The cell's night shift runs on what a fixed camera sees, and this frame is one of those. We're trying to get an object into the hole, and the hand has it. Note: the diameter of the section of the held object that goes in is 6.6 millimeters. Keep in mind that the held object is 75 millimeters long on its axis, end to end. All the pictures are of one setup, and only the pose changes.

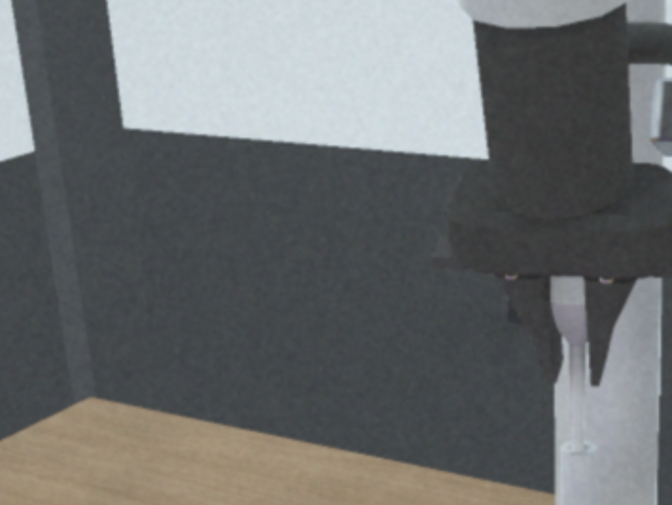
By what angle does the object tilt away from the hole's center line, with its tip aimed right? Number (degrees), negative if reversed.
0
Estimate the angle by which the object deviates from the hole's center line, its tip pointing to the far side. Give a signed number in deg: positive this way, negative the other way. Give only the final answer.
0
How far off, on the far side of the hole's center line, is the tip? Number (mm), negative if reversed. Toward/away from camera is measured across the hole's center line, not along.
-4.9
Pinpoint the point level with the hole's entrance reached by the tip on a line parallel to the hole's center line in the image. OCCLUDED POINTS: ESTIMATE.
(577, 452)

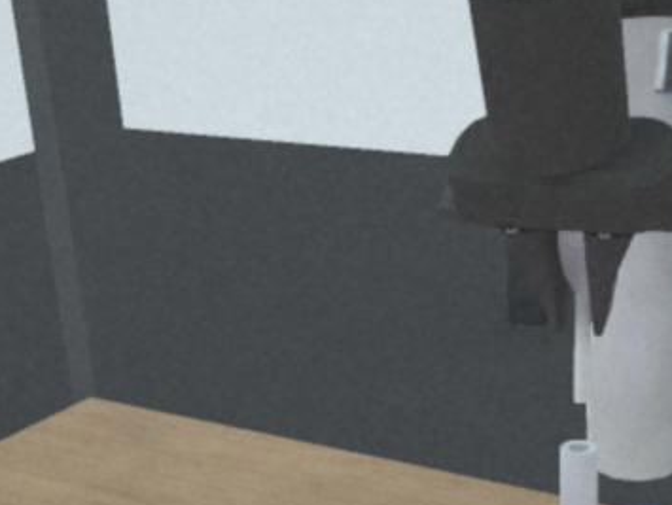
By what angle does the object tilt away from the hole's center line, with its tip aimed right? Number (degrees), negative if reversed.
-1
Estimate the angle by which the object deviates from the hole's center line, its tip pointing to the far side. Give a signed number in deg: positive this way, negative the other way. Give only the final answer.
-5
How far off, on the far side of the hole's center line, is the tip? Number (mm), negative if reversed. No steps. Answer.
9.9
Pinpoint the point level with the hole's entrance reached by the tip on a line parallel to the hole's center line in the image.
(581, 437)

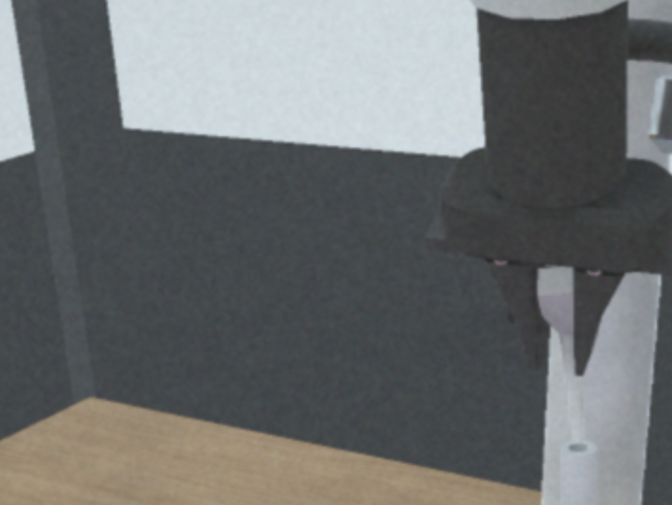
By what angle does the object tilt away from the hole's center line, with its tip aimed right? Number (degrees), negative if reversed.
6
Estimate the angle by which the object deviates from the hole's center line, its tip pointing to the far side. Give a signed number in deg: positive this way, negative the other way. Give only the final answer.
-1
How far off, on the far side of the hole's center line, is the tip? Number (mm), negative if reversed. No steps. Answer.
2.5
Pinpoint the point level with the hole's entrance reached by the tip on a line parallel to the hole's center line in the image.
(579, 445)

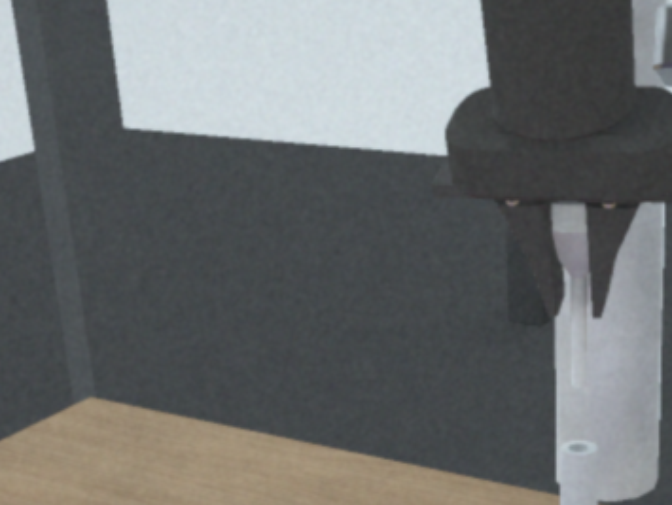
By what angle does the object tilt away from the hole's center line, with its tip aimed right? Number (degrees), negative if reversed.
0
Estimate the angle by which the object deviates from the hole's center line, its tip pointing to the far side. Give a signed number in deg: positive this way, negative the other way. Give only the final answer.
0
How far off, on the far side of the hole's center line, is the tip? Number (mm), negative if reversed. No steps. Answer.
0.0
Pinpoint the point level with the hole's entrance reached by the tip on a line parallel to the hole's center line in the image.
(578, 447)

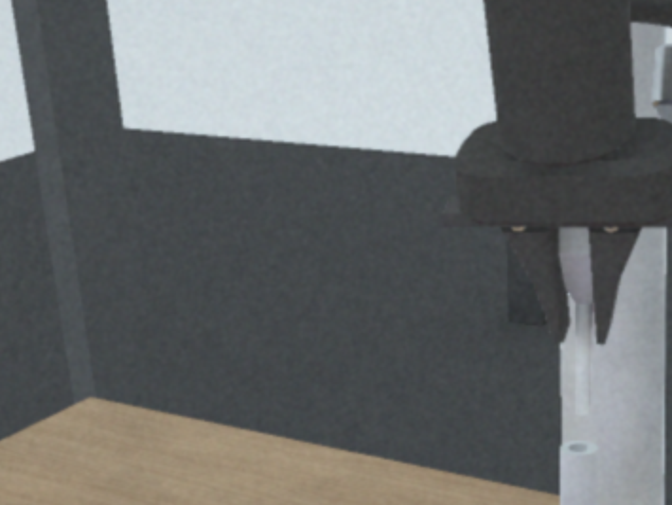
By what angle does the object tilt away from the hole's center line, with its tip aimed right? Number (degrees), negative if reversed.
0
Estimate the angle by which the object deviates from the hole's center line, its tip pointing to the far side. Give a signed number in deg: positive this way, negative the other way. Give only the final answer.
-10
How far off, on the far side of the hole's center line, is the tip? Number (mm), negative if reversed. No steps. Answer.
7.2
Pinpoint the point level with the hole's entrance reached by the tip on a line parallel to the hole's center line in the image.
(583, 440)

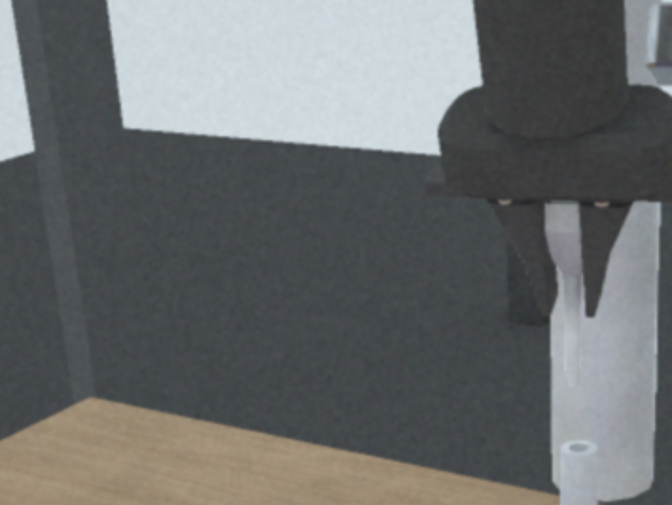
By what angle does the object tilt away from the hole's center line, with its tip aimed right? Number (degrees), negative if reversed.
0
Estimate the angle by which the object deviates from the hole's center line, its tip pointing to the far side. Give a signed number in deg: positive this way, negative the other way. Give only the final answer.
0
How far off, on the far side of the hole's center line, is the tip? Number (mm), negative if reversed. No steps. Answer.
-0.7
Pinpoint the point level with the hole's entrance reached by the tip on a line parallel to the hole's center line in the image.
(572, 448)

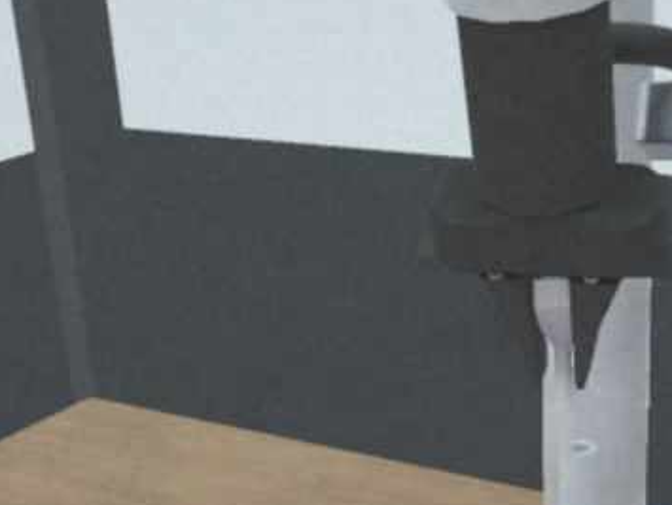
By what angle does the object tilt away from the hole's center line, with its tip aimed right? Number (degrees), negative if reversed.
2
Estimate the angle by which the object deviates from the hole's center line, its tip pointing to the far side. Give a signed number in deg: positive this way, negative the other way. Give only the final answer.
0
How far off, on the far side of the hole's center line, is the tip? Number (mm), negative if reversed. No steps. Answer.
-9.0
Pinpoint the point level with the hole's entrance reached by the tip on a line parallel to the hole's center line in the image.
(567, 457)

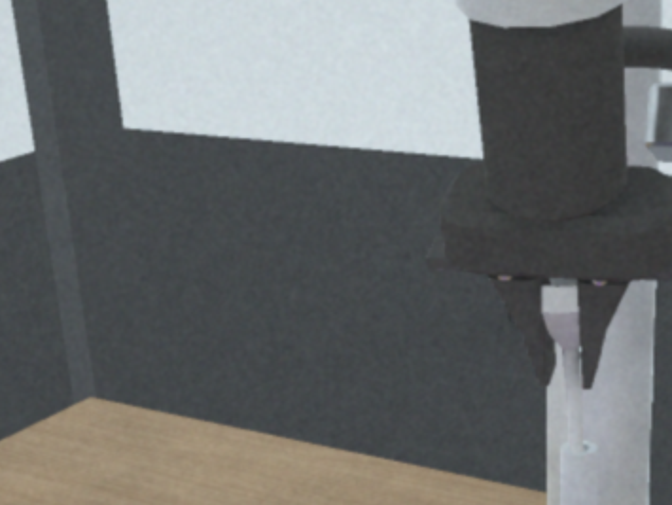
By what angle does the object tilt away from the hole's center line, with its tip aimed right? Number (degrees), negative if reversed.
3
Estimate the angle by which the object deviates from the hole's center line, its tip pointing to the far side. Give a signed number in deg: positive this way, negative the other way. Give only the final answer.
3
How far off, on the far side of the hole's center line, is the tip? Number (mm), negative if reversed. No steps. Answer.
-3.6
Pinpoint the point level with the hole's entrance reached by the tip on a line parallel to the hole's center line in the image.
(576, 451)
